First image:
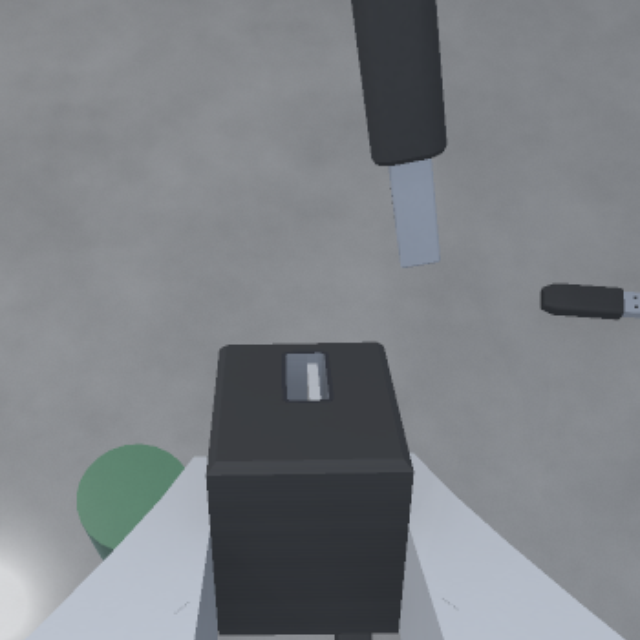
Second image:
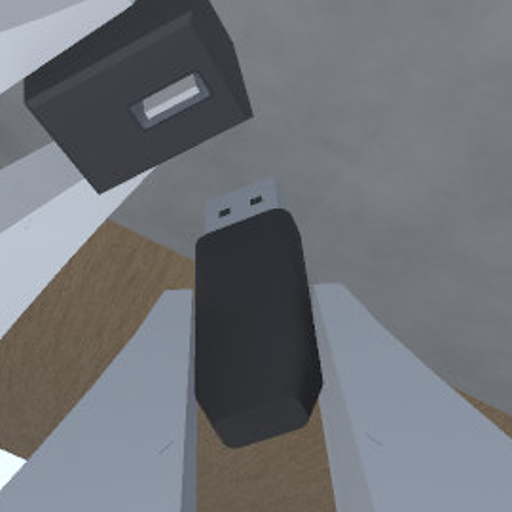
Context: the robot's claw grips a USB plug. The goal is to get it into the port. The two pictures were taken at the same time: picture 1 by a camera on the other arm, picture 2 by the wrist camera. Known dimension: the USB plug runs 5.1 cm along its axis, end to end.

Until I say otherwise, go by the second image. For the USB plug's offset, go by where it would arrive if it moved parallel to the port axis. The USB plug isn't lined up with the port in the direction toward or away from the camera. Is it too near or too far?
Too far
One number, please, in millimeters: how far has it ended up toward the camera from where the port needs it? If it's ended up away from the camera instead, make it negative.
-11.1 mm
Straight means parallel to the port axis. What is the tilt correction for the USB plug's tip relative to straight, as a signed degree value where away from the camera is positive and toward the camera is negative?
-9.4°
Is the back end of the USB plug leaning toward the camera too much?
Yes
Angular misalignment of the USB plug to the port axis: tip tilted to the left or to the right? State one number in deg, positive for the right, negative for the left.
5.3
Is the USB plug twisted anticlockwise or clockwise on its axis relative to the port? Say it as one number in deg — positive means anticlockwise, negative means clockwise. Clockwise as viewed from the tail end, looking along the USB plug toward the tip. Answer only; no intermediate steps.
-3.8
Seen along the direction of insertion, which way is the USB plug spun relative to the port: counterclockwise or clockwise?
It's spun clockwise.
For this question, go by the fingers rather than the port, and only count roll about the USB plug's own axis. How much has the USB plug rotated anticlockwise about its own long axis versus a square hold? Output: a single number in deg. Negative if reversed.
21.6
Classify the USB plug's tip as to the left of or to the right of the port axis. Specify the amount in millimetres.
right, 8.5 mm
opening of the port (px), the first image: (306, 375)
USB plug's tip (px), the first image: (417, 245)
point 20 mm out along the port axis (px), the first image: (307, 213)
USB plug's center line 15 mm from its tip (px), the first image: (403, 112)
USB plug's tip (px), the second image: (244, 199)
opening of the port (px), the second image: (170, 101)
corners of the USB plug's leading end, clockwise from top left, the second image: (204, 201), (274, 174), (284, 196), (216, 223)
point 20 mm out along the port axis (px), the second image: (183, 177)
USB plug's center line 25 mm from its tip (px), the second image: (251, 292)
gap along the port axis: 14.5 mm
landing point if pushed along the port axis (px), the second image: (231, 145)
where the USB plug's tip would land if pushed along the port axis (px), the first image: (408, 356)
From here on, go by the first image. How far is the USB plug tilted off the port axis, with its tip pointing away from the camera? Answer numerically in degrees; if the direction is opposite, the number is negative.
3.3
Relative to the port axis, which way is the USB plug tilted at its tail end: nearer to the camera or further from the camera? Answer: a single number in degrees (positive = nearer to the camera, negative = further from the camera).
3.3
